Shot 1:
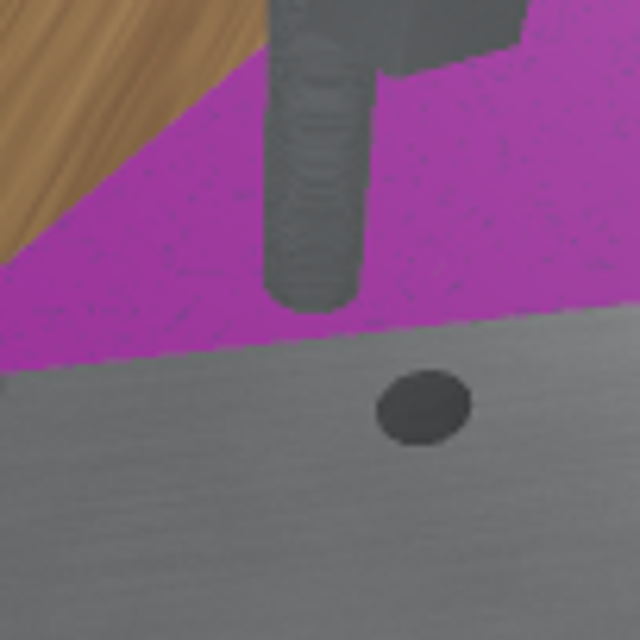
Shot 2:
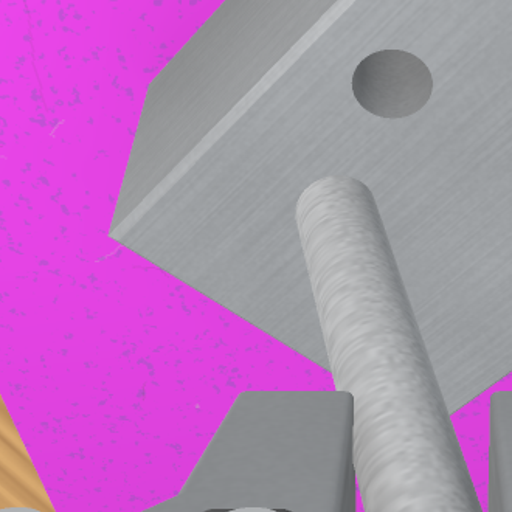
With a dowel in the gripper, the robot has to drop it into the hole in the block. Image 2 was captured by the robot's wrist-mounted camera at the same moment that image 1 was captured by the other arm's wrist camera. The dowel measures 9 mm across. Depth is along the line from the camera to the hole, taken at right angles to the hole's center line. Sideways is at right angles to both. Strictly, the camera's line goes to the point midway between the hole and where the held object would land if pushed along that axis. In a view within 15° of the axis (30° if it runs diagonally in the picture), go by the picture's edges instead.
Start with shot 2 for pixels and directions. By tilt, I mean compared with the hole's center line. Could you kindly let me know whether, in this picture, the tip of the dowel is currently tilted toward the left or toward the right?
The tip is tilted toward the left.
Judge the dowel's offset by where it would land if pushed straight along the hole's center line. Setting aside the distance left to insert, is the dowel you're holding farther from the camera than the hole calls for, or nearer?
Farther
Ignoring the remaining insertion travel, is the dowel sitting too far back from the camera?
Yes.
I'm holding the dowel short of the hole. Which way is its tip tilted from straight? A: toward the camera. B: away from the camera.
B
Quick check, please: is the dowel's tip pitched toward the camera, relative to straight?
No
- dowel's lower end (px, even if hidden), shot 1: (311, 286)
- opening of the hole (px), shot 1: (424, 407)
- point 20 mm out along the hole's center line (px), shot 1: (385, 277)
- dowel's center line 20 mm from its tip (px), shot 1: (318, 138)
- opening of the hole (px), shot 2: (392, 84)
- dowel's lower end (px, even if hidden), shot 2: (334, 206)
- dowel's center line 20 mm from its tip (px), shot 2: (362, 303)
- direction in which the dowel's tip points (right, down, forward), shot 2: [-0.19, -0.56, 0.81]
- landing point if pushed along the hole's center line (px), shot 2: (341, 114)
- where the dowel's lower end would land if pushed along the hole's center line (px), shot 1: (351, 402)
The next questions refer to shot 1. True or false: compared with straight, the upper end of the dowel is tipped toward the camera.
True
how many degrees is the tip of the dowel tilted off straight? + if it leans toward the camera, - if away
-5°
